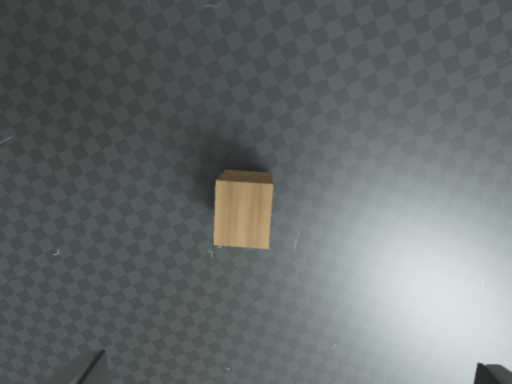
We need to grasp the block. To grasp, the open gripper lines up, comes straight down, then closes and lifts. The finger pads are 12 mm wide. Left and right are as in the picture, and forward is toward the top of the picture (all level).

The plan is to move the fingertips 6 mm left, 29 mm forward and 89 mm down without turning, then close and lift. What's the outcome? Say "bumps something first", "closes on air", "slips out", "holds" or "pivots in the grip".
holds
